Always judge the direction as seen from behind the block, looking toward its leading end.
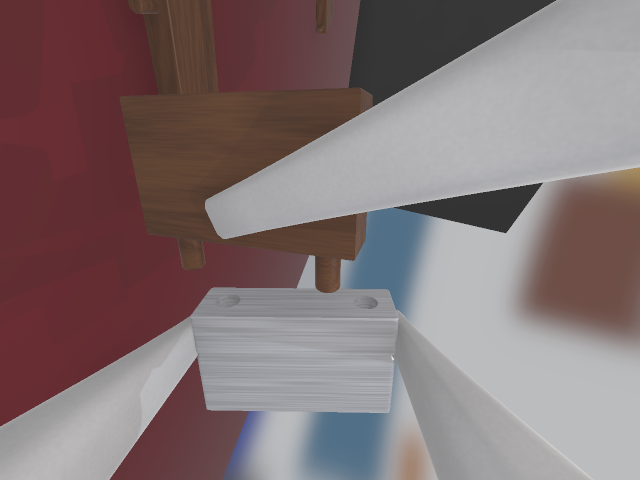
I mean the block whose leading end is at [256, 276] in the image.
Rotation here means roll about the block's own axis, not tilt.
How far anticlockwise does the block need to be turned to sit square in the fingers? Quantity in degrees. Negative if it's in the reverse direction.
1.0
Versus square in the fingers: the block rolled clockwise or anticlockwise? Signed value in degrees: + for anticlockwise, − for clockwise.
-1.0
